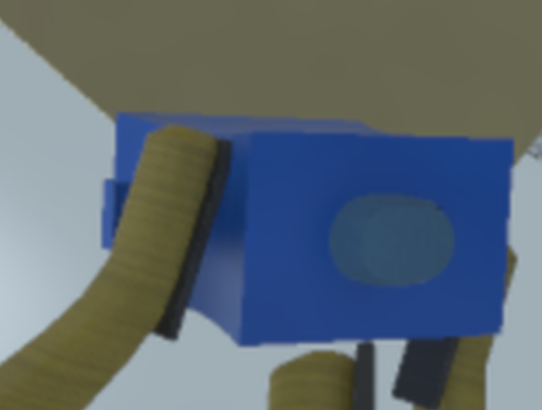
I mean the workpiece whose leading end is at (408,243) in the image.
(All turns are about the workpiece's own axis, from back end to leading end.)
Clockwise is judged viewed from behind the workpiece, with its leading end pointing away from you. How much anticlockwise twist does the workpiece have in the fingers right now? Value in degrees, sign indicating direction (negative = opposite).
-16

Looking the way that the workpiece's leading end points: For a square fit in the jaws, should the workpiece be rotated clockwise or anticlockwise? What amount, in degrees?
16° anticlockwise

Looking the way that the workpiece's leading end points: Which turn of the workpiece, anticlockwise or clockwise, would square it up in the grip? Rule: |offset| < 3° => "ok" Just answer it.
Anticlockwise
